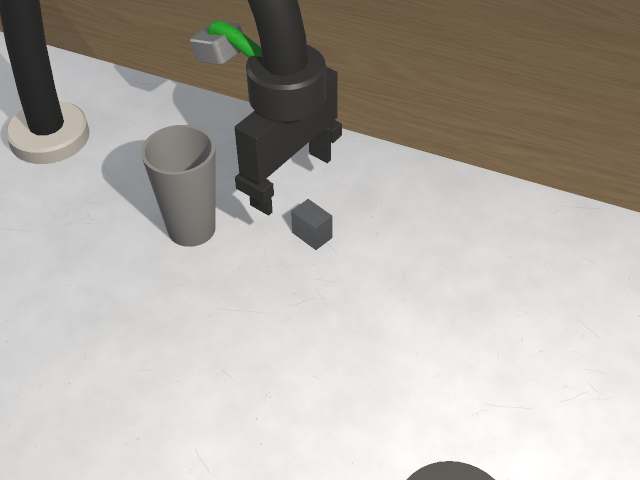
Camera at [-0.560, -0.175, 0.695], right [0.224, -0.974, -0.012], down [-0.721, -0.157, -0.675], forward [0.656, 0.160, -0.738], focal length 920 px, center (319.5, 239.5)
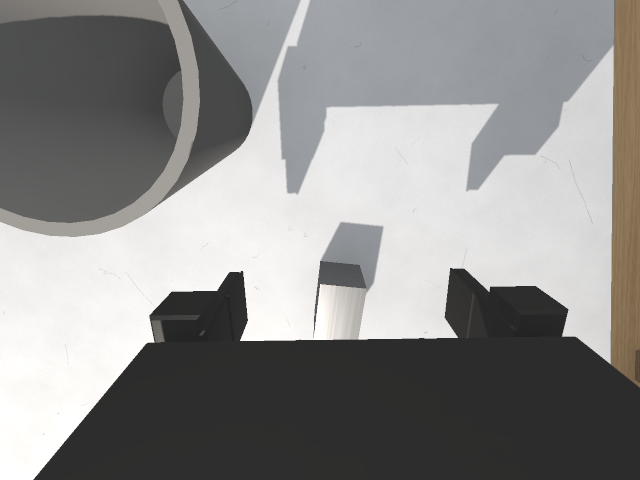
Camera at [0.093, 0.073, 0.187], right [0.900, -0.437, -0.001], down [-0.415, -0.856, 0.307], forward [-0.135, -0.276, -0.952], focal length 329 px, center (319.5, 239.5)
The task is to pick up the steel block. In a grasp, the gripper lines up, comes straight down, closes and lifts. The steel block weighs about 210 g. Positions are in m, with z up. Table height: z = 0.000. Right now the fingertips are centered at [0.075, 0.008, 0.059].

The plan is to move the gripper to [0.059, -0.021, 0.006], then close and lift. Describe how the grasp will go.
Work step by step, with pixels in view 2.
Open fingertips: [265, 304] and [407, 302]
Their height above the table: 0.006 m
Way in: clear.
The fingers overlap it by 0.026 m from their tips.
Width at the pads: 0.026 m
Once gripped, the pads press on it head-on.
Weight: about 210 g
Center of mass: [337, 301], 0.009 m horizontally from the middle of where it's gripped
The pads can hold that.
Answer: It's held firmly, and lifts cleanly.

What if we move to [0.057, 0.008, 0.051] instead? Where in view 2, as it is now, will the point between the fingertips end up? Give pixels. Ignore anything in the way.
[310, 301]

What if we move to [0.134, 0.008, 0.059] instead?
[479, 237]

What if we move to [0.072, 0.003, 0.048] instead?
[345, 295]

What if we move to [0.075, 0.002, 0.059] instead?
[353, 306]

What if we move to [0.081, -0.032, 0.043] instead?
[388, 340]

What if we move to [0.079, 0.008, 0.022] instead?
[348, 260]

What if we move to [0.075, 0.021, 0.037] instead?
[331, 252]

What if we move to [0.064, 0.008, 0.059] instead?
[324, 304]
